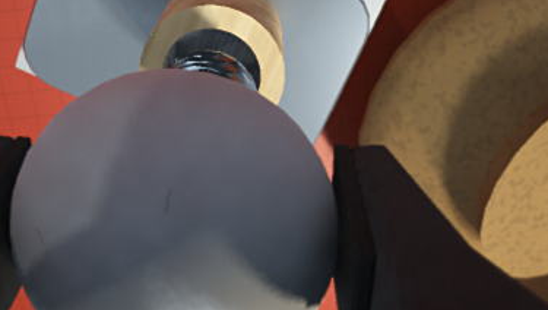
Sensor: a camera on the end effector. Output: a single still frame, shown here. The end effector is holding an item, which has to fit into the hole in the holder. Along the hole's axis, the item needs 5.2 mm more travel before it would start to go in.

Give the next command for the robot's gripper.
Shift the item 1.4 mm to the near side. Then slide it straight in.
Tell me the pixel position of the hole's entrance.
[211, 75]
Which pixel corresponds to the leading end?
[207, 94]
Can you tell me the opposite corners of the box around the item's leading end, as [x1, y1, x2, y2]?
[162, 51, 253, 134]
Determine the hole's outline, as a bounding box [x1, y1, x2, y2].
[162, 28, 261, 120]
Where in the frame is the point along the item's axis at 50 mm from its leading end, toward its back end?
[158, 295]
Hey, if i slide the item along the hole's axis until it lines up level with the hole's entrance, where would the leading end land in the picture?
[210, 82]
